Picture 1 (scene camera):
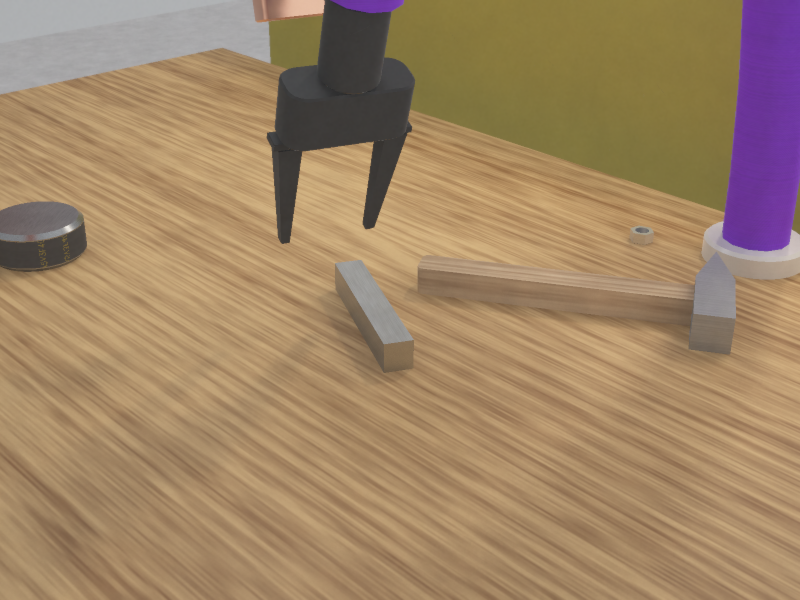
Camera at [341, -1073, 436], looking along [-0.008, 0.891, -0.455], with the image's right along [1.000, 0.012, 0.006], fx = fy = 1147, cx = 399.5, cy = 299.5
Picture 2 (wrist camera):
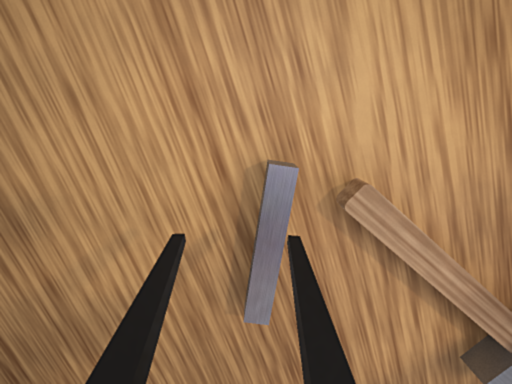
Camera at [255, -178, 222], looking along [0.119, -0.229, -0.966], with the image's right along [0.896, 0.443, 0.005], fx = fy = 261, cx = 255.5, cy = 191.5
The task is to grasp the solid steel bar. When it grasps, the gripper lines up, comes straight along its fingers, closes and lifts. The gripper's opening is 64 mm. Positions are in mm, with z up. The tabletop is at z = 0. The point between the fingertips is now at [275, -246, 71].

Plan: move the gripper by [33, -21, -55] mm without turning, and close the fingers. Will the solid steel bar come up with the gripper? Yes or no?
Yes

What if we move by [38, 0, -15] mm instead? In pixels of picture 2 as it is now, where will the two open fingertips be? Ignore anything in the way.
[241, 250] and [332, 251]

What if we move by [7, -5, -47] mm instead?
[206, 221] and [285, 222]

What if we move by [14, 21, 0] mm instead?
[219, 218] and [323, 220]

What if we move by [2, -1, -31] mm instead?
[197, 221] and [283, 223]
